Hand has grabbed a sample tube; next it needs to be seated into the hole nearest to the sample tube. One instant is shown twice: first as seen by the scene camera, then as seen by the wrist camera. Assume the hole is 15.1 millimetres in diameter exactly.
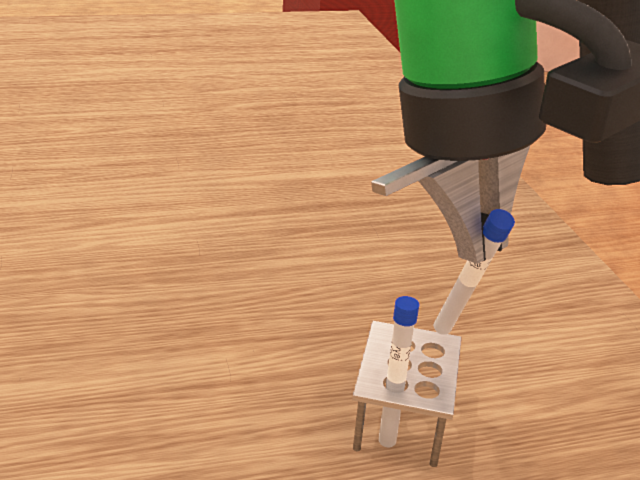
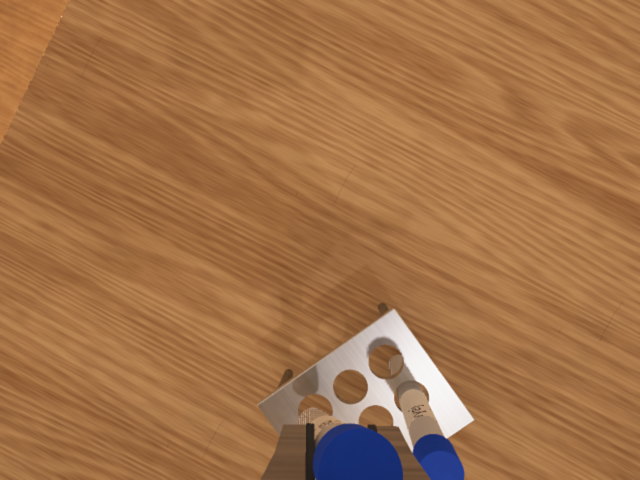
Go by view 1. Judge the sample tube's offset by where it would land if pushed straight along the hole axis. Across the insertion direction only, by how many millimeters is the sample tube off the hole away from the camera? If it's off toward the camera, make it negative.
-2.6 mm
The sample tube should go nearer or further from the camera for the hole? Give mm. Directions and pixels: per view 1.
Further, 2.6 mm.
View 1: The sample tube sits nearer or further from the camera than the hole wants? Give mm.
Nearer, 2.6 mm.
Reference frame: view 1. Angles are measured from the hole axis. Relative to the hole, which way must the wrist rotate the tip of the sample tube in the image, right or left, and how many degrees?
Right, 11 degrees
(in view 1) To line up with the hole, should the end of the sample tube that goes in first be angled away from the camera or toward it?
toward
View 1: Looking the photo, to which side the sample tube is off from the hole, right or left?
Right
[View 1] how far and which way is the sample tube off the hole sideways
3.1 mm right
